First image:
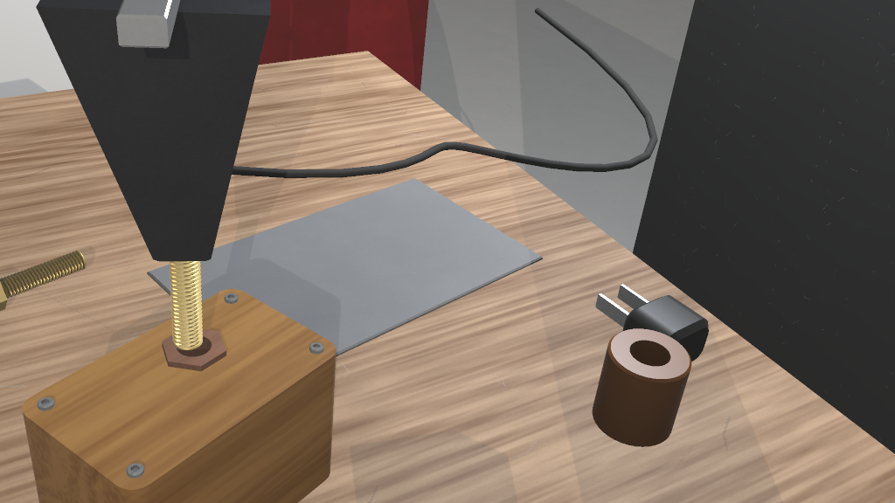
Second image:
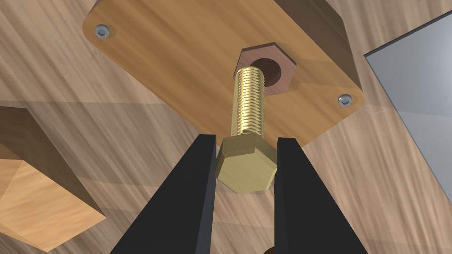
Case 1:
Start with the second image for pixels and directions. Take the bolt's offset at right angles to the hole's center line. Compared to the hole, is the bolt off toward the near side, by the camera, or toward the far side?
Toward the near side, 1.3 mm.
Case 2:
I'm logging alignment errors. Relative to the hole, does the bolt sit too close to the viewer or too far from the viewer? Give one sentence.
It sits too close to the viewer.
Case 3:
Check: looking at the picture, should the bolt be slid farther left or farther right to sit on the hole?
Farther right
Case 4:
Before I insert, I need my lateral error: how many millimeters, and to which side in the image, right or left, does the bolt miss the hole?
4.0 mm, left
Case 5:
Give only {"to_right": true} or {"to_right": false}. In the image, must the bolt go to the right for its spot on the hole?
{"to_right": true}
